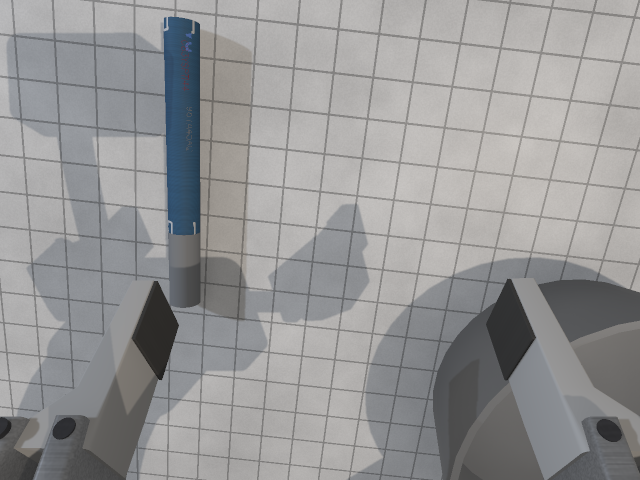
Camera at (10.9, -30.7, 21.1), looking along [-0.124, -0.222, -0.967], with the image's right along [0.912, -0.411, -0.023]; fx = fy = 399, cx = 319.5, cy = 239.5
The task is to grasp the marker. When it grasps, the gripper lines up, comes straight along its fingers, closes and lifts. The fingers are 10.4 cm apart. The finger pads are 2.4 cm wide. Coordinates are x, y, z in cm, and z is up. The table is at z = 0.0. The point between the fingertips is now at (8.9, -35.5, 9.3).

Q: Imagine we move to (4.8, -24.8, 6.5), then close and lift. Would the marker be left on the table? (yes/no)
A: yes

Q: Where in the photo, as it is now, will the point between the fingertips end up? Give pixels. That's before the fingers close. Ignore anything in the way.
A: (93, 47)

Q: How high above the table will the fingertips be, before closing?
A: 6.5 cm

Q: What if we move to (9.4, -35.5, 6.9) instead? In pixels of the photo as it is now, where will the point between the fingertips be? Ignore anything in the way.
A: (343, 272)

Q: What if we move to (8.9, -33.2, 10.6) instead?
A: (297, 251)

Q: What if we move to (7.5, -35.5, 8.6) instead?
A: (293, 310)
